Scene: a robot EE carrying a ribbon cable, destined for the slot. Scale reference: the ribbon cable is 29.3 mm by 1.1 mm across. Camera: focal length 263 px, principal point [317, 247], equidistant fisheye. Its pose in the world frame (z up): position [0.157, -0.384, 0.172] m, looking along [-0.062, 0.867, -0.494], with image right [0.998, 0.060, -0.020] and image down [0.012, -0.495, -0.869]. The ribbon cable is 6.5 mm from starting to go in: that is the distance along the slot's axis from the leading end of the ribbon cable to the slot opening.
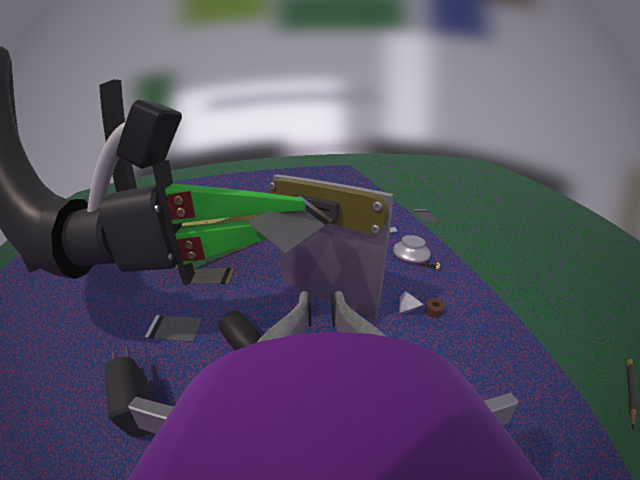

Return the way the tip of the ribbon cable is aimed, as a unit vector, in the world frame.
[0.47, 0.88, -0.02]
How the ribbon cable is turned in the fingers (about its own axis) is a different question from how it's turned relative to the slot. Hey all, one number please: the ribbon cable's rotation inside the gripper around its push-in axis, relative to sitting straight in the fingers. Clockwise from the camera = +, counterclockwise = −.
27°
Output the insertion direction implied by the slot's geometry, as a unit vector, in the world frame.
[0.51, 0.86, 0.00]
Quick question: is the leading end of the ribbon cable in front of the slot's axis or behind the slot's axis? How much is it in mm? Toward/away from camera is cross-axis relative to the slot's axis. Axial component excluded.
in front, 8.1 mm
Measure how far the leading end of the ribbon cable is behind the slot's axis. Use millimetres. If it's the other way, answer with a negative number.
-8.1
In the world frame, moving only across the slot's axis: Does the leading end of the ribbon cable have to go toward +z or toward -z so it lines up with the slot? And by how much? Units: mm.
-z, 3.2 mm
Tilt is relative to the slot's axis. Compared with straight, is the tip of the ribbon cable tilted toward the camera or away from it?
The tip is tilted 3° away from the camera.
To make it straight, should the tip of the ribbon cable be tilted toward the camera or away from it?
The tip should be tilted 3° toward the camera.
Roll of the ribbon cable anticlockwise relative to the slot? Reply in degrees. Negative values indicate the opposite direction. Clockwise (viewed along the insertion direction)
-26
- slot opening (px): [312, 207]
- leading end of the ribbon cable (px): [315, 208]
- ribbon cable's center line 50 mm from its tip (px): [268, 235]
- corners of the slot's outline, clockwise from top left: [296, 202], [330, 210], [330, 213], [296, 205]
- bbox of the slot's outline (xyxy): [296, 202, 330, 213]
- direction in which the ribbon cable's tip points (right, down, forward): [0.52, -0.42, 0.74]
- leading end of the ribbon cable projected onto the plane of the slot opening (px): [320, 205]
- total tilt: 3°
